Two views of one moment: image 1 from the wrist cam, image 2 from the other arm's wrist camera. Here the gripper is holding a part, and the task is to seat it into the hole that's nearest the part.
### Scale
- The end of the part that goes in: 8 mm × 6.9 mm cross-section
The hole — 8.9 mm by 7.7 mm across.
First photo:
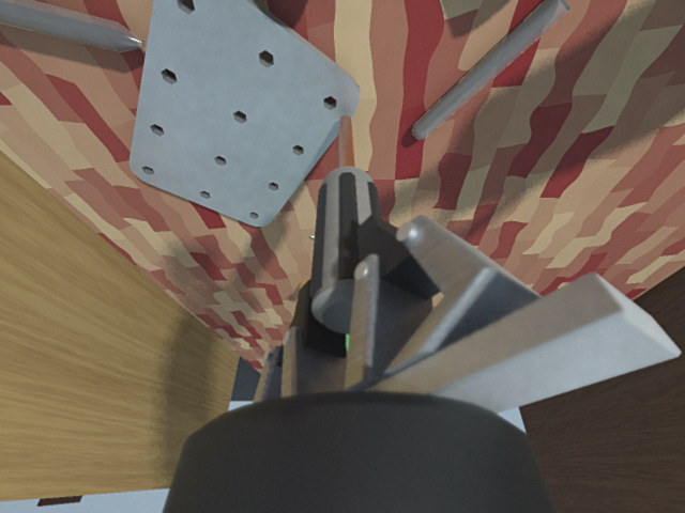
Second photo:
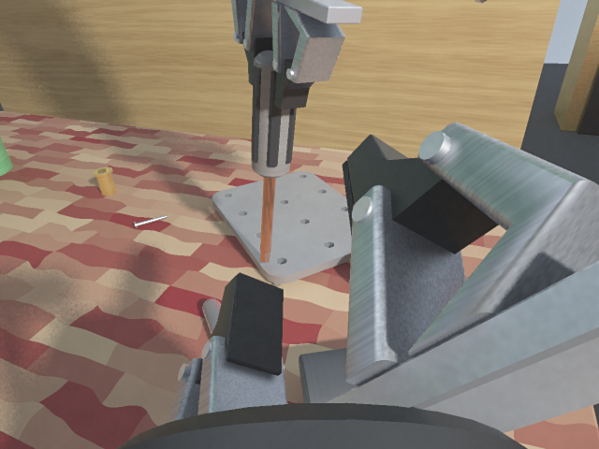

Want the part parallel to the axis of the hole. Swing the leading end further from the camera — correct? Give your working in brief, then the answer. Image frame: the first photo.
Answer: If it were straight, the part would be seen about 30° from end-on
It's seen about 21° from end-on
Its tail end leans 30 - 21 = 9° nearer to the camera, so its leading end points further from the camera
Final answer: no
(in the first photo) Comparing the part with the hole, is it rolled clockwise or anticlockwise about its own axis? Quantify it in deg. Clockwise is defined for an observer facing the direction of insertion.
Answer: 0 degrees
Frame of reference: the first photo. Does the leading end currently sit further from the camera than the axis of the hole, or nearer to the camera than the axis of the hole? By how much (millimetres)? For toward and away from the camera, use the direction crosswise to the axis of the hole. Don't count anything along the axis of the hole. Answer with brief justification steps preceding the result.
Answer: The first photo: leading end at (345, 120), hole at (330, 103)
The second photo: leading end at (265, 260), hole at (281, 260)
Let g be the gap along the axis, d the offset away from the first photo's camera, and s the offset to the right in the first photo
s ≈ 9.8 mm
In the first photo it looks 8.8 mm out along the axis: 0.46 g + 0.89 d - 0.05 s = 8.8
In the second photo it looks 1.5 mm out along the axis: 0.8 g + 0.34 d - 0.5 s = 1.5
Solving: g = 4.6 mm, d = 8.1 mm
Final answer: further, 8.1 mm
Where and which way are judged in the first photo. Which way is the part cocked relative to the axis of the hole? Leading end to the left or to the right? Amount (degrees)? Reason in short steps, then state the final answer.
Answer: Leading end at (345, 120)
50 mm back along its center line: (346, 159)
If it were straight, that would be at (344, 172)
The difference has a component of 0.9 px to the right
At about 1.92 px/mm, that's 0.9 / 1.92 = 0.5 mm
Its tail end leans asin(0.5 / 50) = 1° that way, so its leading end points to the left
Final answer: left, 1 degree
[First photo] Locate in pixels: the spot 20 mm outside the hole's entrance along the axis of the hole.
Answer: (328, 121)
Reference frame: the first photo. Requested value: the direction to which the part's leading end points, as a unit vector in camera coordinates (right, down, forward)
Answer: [-0.01, -0.71, 0.70]
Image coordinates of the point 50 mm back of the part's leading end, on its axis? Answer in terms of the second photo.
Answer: (268, 204)
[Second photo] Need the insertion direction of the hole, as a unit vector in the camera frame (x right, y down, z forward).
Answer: [0.03, 0.85, 0.53]
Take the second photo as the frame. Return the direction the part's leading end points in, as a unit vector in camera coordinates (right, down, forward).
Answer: [-0.10, 0.80, 0.60]
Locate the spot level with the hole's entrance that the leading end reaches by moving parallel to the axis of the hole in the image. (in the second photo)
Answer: (265, 264)
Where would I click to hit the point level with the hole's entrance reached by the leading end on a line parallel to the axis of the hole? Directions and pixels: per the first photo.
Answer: (345, 116)
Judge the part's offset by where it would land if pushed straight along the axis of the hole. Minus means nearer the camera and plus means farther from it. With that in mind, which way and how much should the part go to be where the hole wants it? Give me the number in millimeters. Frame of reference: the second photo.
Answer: +3.2 mm
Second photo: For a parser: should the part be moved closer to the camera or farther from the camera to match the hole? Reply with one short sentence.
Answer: It should be moved farther from the camera.
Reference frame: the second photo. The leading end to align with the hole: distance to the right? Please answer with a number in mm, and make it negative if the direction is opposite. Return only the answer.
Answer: 12.2
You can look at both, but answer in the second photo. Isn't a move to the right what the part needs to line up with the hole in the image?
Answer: Yes
